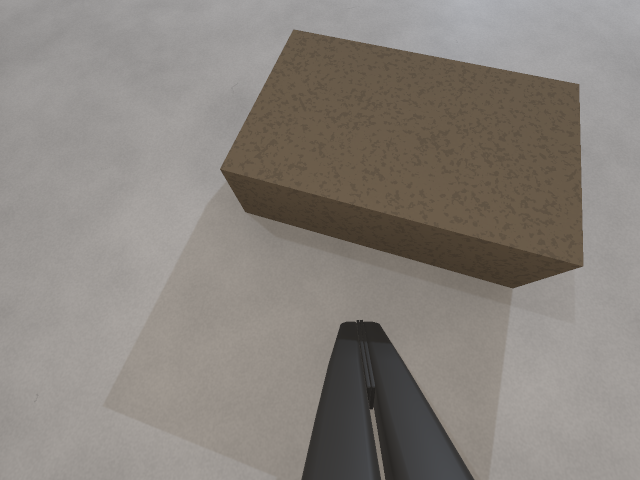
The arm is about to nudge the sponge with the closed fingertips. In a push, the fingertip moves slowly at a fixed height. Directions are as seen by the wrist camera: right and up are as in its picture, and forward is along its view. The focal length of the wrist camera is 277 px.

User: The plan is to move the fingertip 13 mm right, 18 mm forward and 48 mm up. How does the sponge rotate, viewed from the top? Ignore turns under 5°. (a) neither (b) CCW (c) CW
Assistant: a
